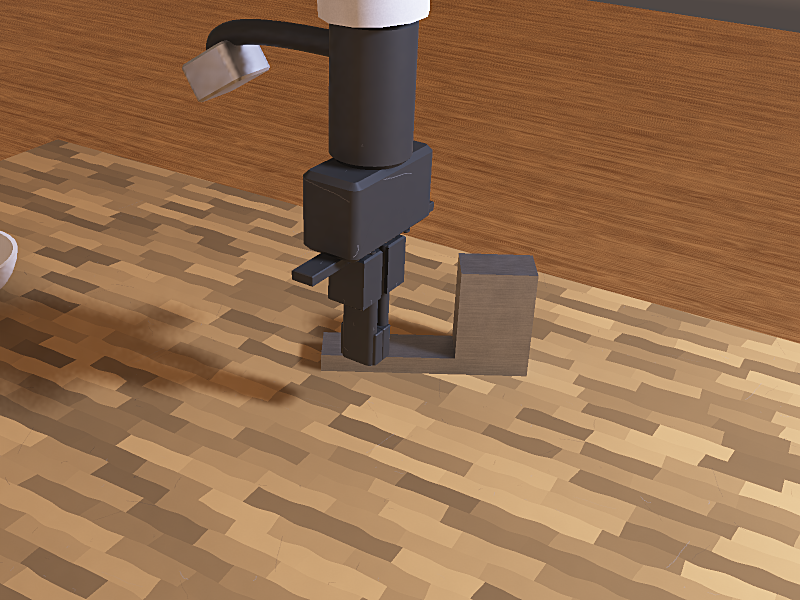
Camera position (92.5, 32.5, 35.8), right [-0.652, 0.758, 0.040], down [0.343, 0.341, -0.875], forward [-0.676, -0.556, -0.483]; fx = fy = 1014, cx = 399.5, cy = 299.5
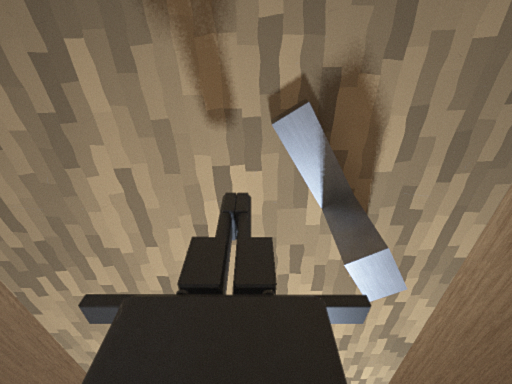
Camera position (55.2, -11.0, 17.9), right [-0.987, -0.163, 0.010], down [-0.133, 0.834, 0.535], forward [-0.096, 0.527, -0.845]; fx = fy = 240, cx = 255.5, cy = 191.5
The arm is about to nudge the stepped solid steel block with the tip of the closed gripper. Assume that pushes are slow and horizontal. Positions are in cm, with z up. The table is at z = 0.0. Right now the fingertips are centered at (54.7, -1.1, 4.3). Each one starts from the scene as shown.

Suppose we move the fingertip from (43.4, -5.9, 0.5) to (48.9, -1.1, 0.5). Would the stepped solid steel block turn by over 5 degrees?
Yes

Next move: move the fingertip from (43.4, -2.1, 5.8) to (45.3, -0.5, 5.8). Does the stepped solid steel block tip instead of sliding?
Yes.

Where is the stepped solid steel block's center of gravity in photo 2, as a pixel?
(347, 221)

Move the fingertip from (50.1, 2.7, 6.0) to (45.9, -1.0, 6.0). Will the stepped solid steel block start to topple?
Yes.

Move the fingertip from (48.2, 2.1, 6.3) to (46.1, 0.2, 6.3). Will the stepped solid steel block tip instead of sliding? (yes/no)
yes

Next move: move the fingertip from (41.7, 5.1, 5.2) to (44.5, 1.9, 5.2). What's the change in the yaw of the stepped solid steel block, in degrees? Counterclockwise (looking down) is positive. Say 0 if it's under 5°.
0

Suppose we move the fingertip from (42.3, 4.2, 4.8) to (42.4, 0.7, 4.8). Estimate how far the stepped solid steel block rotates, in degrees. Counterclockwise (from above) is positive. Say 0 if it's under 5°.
19
